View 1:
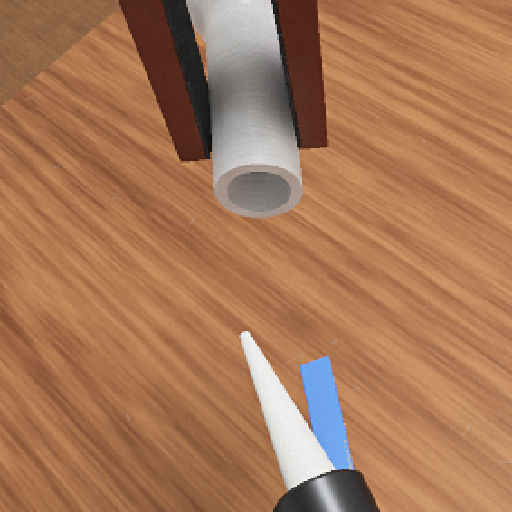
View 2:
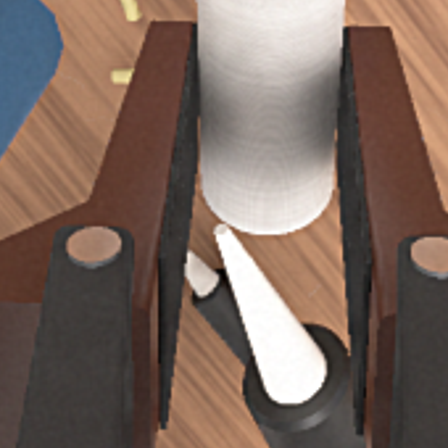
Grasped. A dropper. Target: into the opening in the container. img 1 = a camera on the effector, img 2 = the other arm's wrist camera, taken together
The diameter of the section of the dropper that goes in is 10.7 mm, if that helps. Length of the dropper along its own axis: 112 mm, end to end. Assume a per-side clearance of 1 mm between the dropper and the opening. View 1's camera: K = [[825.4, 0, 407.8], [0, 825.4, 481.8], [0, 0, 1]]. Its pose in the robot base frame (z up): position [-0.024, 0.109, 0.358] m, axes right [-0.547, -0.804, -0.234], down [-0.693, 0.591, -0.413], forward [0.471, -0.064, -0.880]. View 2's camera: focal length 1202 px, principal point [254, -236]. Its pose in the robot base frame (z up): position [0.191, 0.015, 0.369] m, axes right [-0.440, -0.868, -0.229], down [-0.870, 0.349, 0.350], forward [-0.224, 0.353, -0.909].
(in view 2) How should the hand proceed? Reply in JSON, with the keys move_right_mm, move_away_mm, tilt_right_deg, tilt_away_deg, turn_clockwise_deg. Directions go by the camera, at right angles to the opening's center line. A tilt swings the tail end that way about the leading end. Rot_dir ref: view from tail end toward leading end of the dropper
{"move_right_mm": 6.3, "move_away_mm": -11.0, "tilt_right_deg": -19, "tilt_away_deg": 2, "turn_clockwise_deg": 0}
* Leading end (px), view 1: [244, 334]
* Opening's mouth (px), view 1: [259, 192]
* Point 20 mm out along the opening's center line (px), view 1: [266, 282]
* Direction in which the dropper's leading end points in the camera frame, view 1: [-0.43, -0.86, 0.27]
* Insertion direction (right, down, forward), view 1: [-0.12, -0.95, 0.27]
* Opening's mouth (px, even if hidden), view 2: [267, 178]
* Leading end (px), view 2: [221, 229]
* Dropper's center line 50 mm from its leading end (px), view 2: [318, 418]
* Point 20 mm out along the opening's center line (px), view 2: [265, 274]
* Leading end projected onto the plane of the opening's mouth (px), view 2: [220, 112]
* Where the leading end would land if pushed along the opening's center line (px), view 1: [237, 227]
